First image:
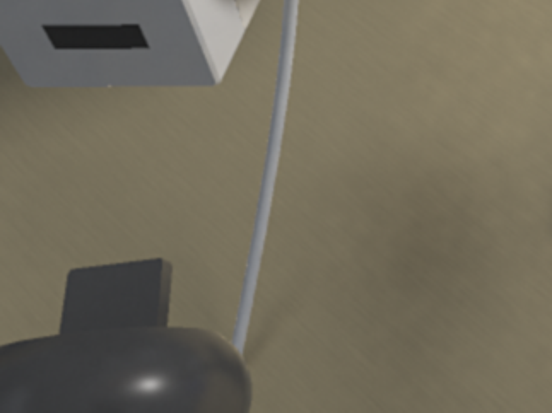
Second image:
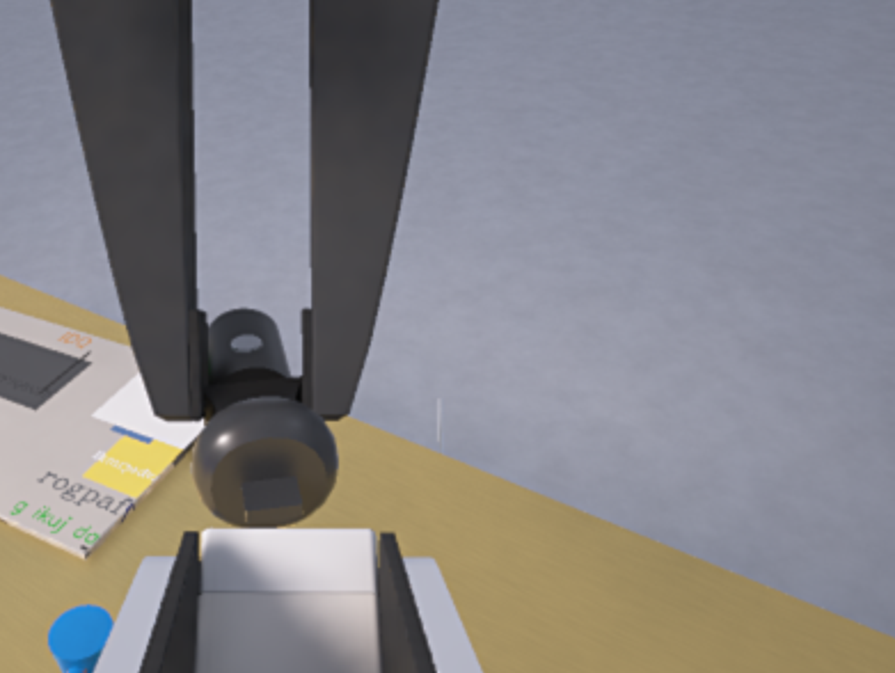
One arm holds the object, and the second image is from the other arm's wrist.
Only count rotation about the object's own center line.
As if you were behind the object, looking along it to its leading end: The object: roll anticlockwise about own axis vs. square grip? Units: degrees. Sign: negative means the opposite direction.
-1.7
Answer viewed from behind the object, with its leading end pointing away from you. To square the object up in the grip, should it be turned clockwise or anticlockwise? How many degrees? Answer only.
1.7° anticlockwise
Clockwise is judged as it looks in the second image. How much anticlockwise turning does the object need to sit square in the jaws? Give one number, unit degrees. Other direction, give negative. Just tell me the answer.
-1.7
